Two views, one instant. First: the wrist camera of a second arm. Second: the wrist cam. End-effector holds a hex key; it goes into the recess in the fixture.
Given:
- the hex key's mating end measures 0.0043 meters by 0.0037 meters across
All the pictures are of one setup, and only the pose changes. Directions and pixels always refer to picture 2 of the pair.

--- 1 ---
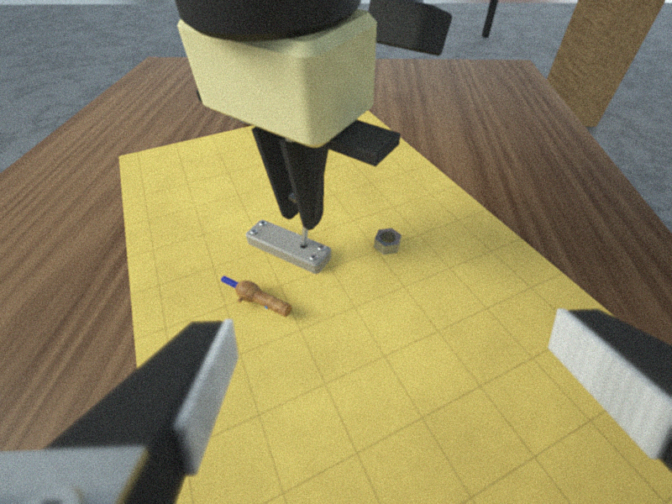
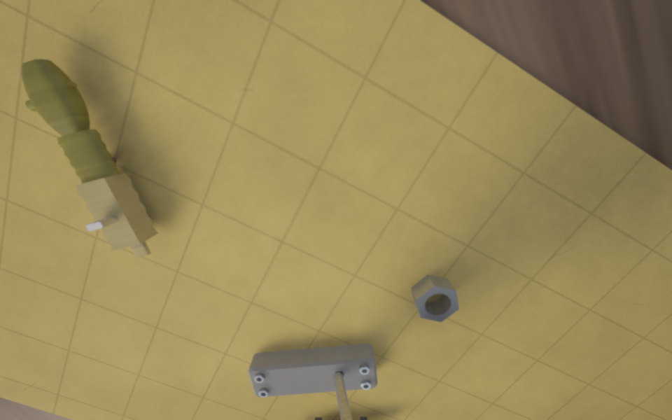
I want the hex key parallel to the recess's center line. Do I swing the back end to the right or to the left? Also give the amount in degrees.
10.3° left

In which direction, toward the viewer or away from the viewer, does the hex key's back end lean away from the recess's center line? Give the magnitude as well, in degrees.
0.6° toward

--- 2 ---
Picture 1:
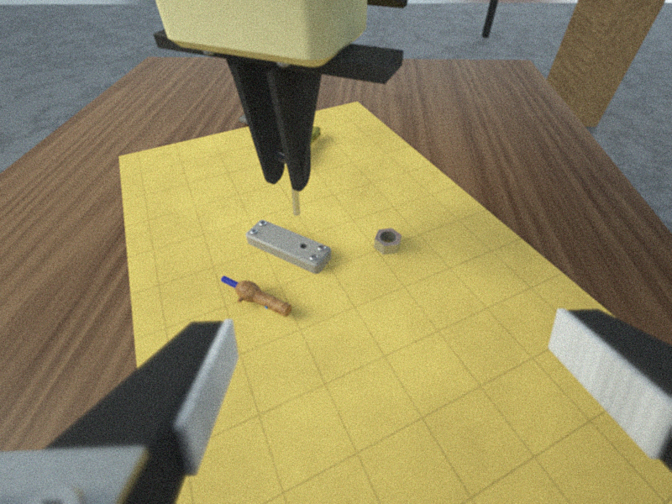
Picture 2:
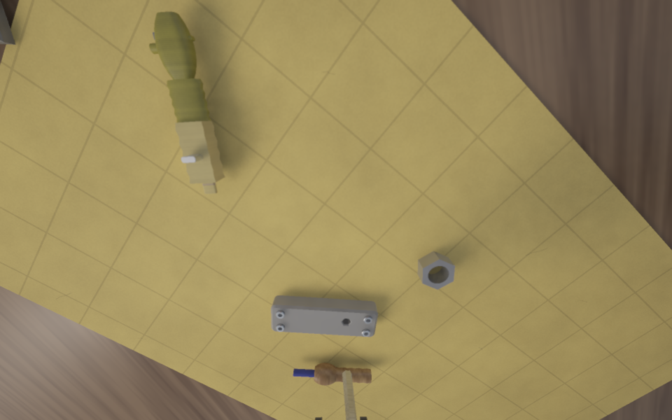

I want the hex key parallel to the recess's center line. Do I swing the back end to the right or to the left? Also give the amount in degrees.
3.1° left

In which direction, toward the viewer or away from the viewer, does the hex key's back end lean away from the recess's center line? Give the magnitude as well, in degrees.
0.0°

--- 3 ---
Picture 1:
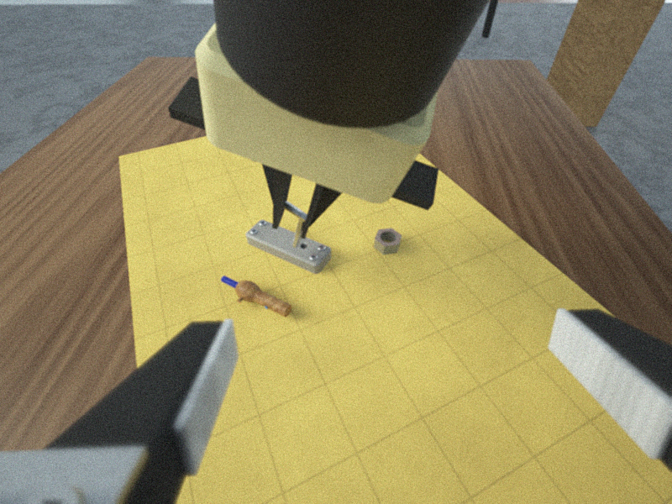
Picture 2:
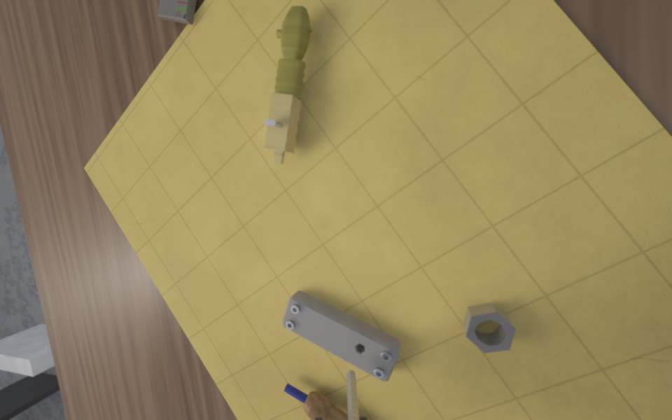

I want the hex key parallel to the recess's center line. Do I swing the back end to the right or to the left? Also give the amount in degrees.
20.5° left

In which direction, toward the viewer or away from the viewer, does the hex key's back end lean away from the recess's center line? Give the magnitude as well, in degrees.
9.1° away

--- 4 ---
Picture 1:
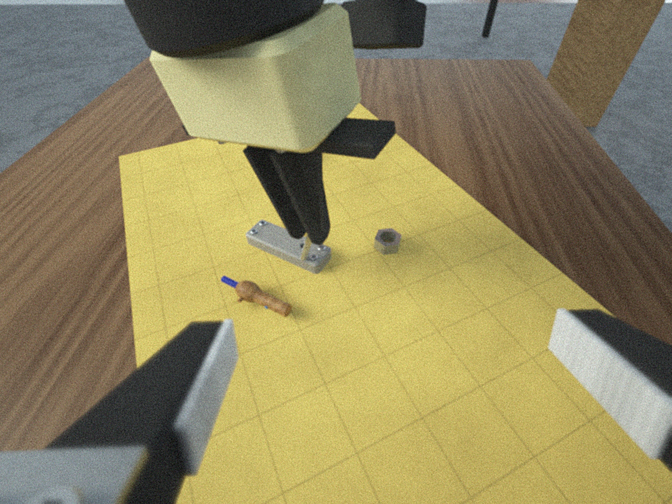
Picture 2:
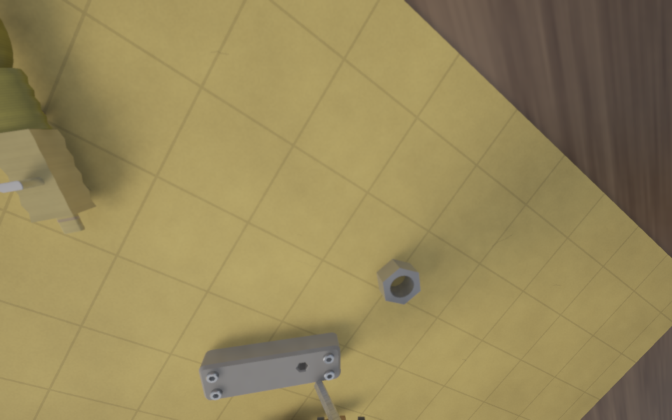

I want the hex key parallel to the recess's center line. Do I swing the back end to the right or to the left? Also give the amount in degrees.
15.5° left

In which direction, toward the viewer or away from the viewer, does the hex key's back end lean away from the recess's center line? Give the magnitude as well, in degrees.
6.5° toward

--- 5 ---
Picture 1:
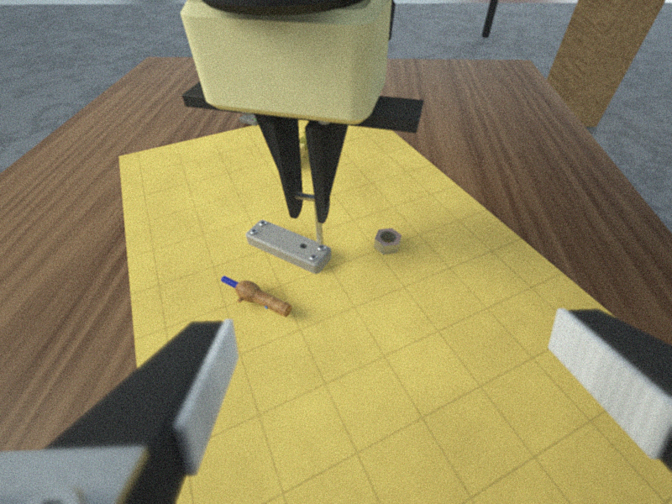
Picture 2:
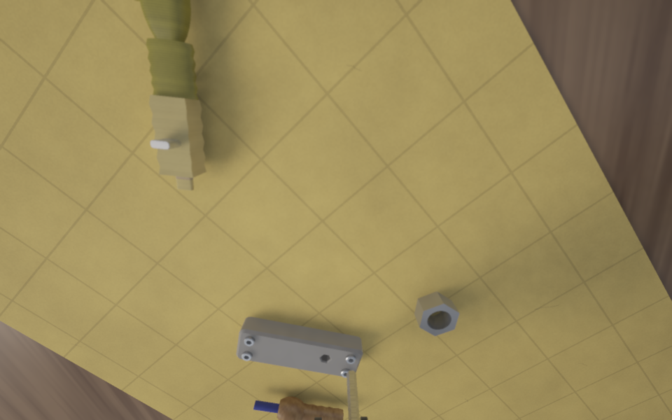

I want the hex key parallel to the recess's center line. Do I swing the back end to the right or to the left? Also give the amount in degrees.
0.0°

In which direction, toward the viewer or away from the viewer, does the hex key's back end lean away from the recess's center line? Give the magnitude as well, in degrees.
0.0°
